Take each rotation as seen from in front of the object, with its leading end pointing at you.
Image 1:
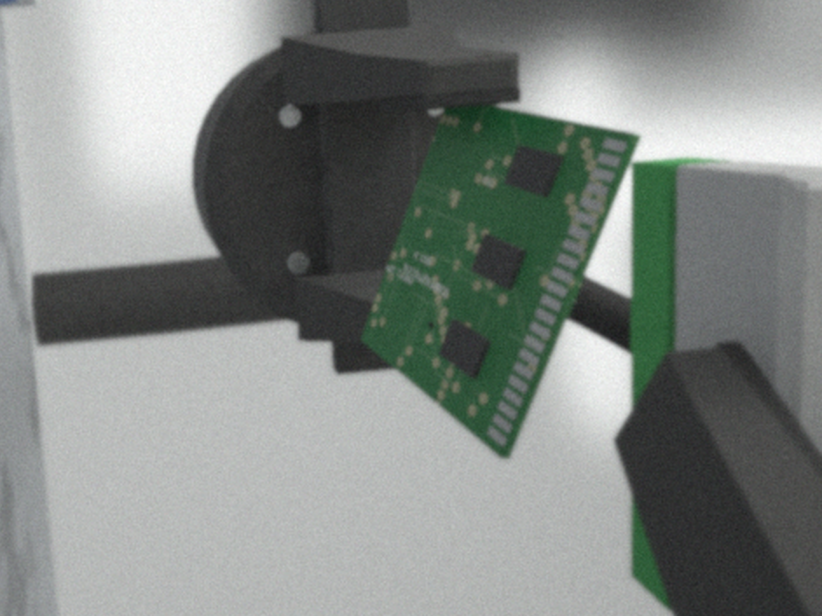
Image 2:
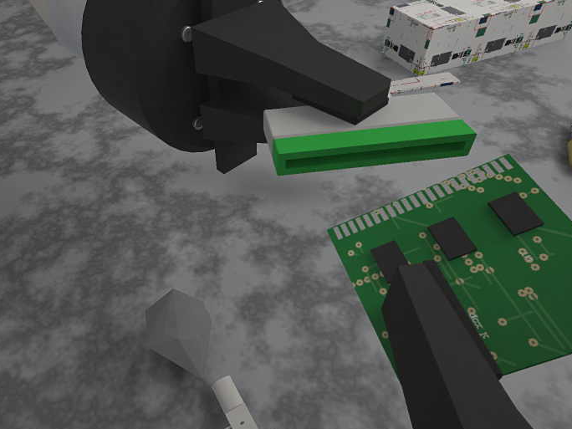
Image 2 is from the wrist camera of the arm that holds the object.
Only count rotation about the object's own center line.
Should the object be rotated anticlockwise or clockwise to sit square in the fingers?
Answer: Anticlockwise

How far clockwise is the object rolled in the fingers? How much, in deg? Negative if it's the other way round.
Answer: 19.8
